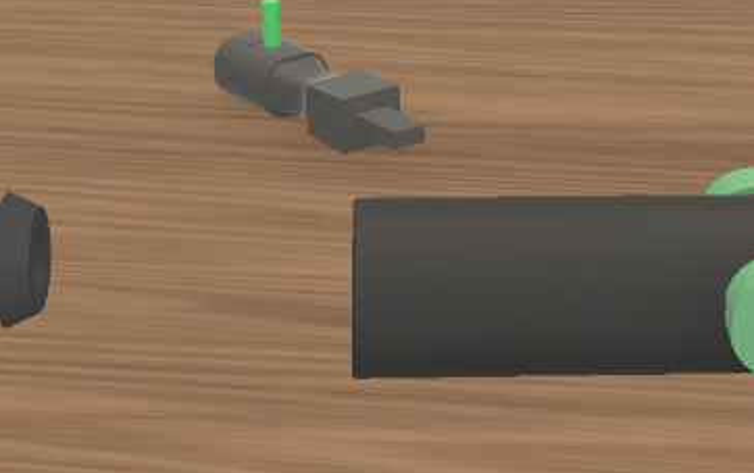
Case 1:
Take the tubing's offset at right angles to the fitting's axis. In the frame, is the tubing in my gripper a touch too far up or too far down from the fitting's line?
down
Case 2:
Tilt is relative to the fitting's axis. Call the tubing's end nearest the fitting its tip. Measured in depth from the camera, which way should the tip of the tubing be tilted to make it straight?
Away from the camera
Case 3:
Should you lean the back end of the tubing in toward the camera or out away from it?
toward
